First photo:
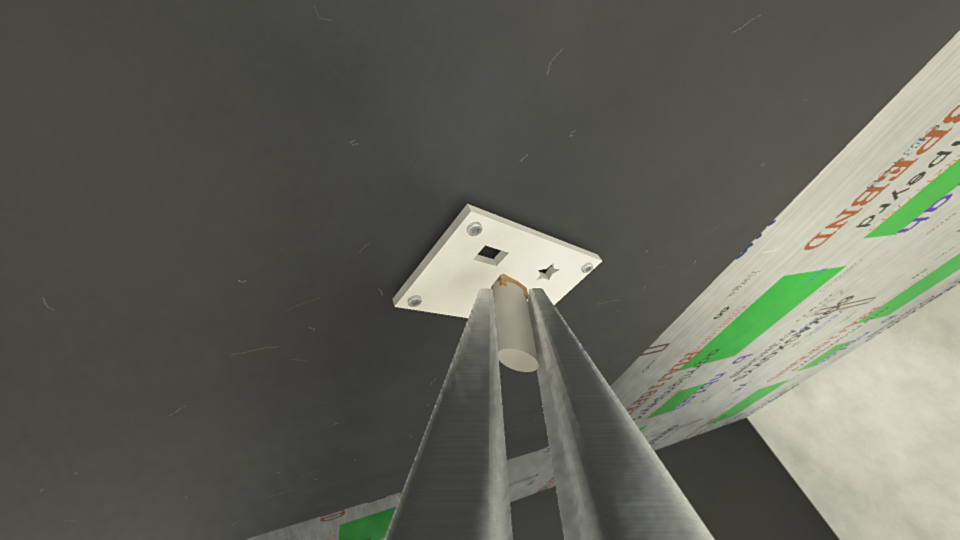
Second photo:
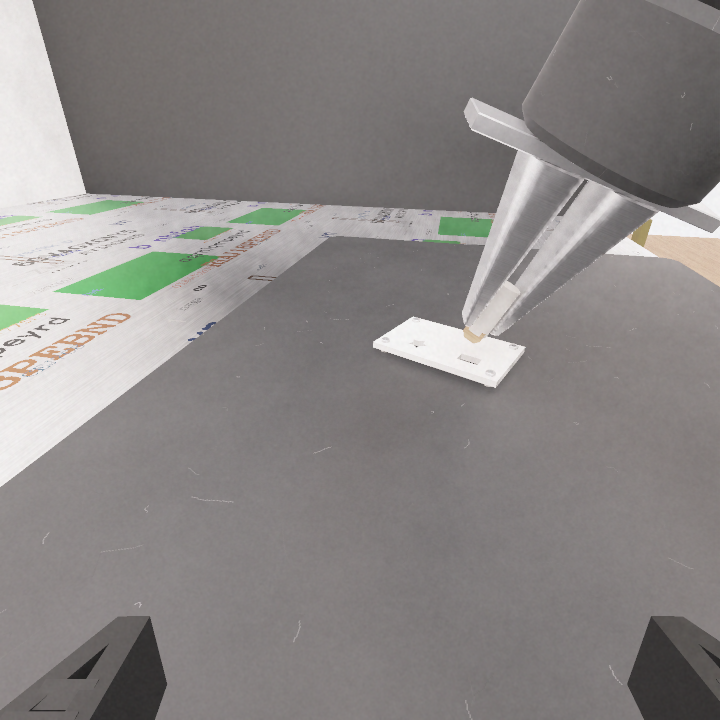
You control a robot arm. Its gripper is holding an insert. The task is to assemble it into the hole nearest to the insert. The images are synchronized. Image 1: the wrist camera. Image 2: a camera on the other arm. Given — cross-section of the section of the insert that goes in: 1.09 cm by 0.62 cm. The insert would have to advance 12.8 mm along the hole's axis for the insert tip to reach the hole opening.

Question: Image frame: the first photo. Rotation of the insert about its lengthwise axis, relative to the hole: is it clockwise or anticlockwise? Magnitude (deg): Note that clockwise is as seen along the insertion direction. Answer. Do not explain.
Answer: anticlockwise, 3°
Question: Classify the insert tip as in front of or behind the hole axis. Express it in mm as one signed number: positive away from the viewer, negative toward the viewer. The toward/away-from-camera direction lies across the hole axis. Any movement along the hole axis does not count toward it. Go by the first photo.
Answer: 0.6
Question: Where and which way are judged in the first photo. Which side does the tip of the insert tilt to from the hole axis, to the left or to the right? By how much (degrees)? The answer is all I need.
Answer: right, 11°
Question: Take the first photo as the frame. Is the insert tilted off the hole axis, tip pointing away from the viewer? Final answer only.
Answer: yes
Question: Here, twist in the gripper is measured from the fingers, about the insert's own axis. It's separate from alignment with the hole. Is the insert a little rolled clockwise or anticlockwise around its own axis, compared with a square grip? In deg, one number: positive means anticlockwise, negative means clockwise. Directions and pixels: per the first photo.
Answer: -32
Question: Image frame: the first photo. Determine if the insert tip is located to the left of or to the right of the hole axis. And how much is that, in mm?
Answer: right, 1.5 mm
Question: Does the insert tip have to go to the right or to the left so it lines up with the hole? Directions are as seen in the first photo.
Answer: left
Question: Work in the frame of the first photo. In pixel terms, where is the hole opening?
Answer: (491, 256)
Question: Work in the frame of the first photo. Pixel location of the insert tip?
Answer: (508, 280)
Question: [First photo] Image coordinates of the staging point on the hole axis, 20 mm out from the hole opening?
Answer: (511, 297)
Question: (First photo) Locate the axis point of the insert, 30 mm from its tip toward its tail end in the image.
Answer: (515, 339)
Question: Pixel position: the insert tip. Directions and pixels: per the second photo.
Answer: (469, 338)
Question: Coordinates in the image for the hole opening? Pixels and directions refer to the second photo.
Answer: (469, 359)
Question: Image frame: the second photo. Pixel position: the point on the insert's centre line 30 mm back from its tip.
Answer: (499, 298)
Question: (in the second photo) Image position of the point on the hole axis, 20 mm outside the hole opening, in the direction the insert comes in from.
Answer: (474, 327)
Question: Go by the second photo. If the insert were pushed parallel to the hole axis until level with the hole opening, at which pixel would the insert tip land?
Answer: (466, 359)
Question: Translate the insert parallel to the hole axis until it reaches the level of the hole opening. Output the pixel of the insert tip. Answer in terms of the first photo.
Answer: (495, 255)
